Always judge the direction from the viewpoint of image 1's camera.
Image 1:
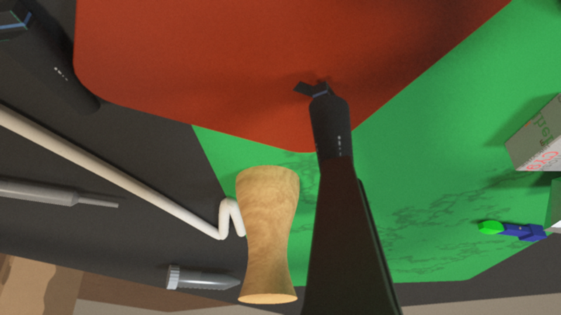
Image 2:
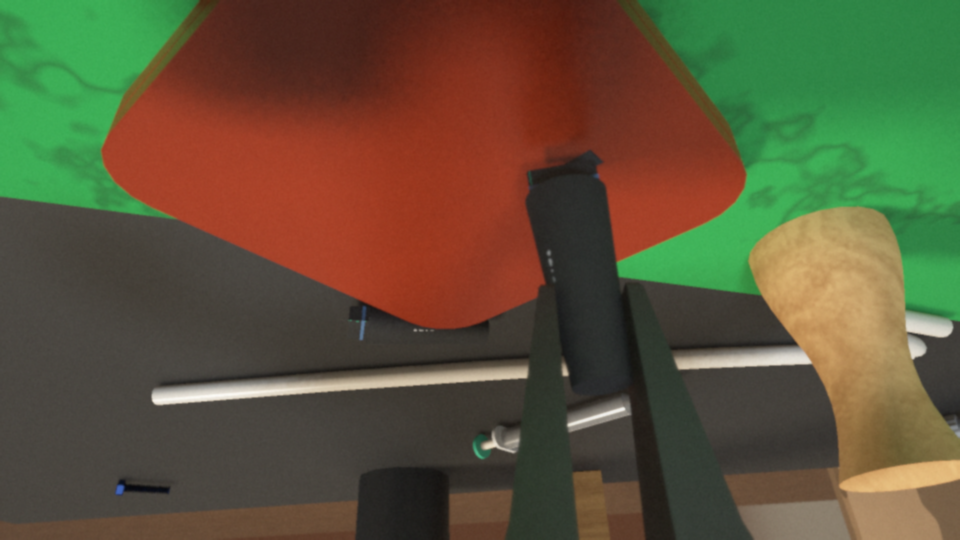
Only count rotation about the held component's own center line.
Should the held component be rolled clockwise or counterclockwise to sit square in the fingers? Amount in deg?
clockwise, 8°

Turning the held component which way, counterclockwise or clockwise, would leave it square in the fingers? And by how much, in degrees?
clockwise, 8°
